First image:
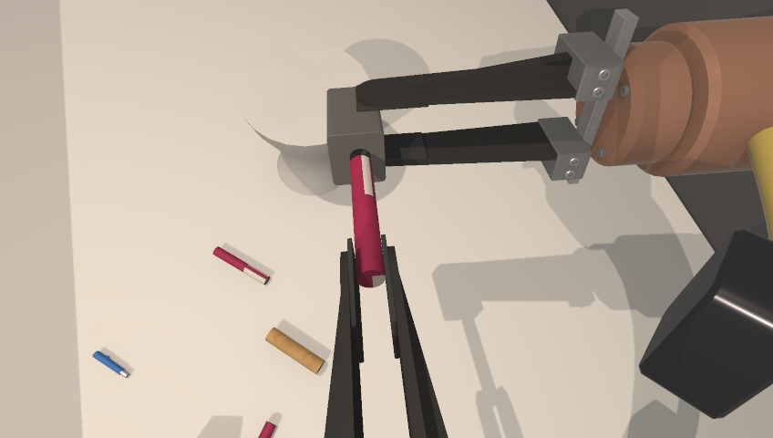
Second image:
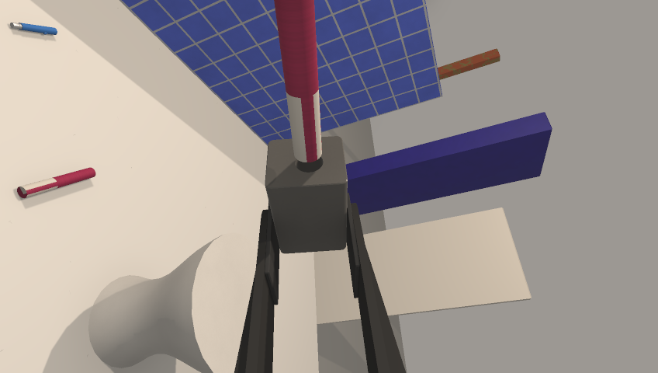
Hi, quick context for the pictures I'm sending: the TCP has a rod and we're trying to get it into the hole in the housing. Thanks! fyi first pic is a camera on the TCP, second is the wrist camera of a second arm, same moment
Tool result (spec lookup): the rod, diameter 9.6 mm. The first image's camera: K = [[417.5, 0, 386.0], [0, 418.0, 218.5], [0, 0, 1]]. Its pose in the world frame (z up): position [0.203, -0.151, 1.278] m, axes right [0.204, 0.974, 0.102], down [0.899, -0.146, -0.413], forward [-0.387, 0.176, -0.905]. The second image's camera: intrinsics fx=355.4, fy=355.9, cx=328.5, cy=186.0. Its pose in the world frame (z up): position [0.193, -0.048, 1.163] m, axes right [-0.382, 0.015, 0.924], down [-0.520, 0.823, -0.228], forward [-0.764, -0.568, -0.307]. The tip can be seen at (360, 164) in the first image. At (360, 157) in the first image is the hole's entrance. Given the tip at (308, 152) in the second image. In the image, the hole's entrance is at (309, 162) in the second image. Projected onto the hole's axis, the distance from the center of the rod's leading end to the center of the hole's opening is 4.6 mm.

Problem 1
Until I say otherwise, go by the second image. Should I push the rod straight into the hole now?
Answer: Yes. It's lined up and straight, so push it straight in.
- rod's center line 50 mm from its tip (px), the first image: (368, 250)
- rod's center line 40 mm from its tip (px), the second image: (297, 38)
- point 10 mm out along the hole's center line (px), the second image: (307, 140)
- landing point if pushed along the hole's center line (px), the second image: (308, 162)
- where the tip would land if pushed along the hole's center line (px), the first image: (360, 157)
